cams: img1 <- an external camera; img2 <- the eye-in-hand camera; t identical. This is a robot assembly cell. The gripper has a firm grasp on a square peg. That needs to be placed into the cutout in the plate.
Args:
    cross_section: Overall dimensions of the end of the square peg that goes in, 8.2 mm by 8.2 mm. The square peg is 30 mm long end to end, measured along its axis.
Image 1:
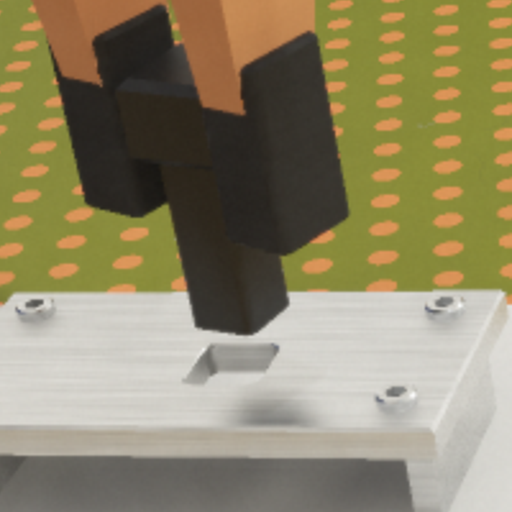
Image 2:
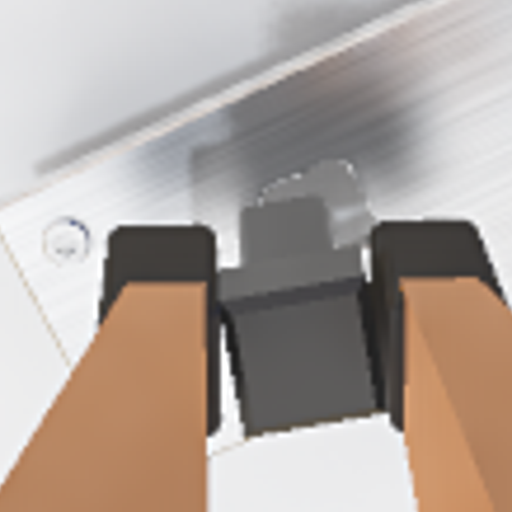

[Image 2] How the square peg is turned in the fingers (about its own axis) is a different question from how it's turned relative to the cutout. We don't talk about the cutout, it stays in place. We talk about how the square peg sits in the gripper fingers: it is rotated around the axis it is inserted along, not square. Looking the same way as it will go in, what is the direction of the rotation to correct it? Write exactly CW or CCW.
CW
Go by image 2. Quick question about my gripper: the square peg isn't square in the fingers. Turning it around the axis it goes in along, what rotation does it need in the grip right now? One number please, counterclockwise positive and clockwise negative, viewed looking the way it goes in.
-9°
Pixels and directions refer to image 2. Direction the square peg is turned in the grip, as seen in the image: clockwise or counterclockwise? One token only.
counterclockwise
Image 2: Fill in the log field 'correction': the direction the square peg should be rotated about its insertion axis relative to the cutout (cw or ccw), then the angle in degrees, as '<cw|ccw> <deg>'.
ccw 15
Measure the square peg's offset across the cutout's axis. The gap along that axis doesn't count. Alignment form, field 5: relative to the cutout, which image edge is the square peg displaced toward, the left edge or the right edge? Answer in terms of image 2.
Left edge
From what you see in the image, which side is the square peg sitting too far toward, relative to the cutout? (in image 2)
The left
